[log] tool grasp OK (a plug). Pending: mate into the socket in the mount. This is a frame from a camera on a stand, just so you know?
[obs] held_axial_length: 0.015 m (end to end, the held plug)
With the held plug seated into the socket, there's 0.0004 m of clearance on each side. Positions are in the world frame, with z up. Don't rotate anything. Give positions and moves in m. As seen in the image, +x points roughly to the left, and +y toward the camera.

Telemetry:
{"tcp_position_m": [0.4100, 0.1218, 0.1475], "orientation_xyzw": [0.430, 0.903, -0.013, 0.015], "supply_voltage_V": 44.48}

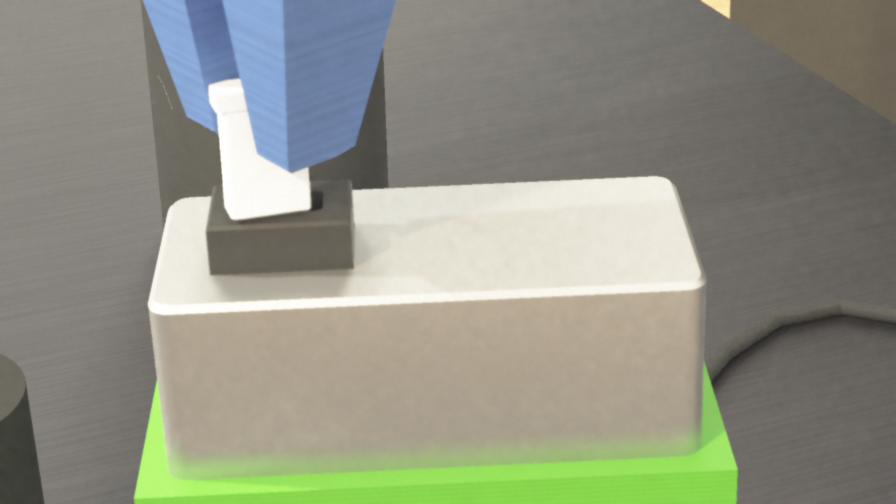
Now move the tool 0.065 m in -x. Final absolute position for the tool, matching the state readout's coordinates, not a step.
[0.3450, 0.1218, 0.1475]

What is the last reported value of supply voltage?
44.48 V

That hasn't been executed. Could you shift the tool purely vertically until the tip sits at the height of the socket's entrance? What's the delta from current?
[0.0000, 0.0000, -0.0003]
